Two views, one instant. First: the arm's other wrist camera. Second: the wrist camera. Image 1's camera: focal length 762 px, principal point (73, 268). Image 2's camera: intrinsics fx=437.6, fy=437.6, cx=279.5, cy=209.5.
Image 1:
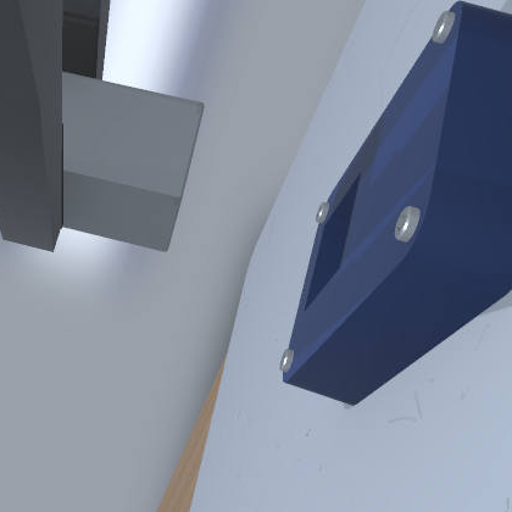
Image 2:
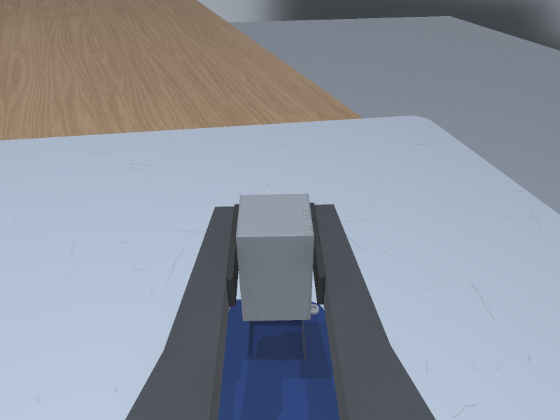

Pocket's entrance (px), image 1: (331, 244)
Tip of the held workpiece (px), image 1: (185, 180)
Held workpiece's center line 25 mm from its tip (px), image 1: (71, 153)
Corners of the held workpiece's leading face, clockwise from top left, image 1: (204, 106), (182, 197), (168, 249), (188, 166)
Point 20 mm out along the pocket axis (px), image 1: (243, 217)
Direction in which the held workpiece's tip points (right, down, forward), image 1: [0.97, 0.24, -0.10]
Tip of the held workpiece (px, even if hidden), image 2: (276, 296)
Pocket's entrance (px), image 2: (277, 334)
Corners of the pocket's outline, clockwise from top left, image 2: (250, 312), (303, 313), (306, 359), (247, 357)
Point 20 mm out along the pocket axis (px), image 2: (280, 302)
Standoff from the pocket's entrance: 34.6 mm
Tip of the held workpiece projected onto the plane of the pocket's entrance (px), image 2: (271, 356)
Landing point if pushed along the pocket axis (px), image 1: (346, 230)
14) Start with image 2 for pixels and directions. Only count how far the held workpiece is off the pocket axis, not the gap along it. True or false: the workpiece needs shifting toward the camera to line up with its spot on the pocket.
False
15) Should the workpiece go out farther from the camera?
Yes
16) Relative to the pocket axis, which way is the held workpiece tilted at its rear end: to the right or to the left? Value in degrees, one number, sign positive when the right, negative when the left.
-4
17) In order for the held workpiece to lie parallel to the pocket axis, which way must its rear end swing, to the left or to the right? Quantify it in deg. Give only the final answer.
Right, 4°
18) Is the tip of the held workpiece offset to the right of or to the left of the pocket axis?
Left
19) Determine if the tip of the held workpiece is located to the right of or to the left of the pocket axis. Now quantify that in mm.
Left, 1.6 mm
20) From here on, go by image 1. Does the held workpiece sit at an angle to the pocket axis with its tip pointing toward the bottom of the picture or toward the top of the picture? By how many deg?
Up, 4°
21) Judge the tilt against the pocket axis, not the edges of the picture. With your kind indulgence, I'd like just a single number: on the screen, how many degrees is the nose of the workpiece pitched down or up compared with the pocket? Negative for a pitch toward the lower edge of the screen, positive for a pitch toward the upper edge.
+4°
